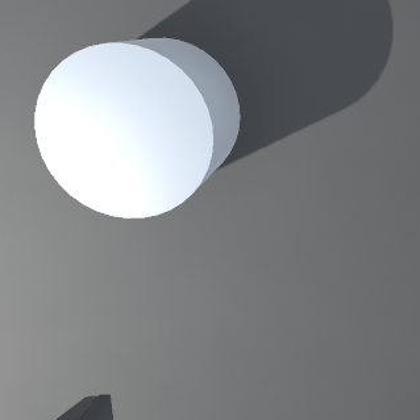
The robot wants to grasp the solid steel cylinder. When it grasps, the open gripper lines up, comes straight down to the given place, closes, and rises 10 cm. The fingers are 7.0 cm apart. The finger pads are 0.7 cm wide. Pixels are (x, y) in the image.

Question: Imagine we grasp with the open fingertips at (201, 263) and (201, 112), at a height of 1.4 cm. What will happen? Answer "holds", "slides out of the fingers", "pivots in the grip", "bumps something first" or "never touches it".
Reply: bumps something first
